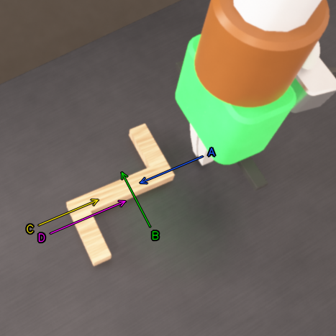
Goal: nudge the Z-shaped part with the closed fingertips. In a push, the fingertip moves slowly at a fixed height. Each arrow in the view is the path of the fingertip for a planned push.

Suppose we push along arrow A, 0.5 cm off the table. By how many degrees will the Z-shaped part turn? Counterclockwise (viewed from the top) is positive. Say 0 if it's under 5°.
0
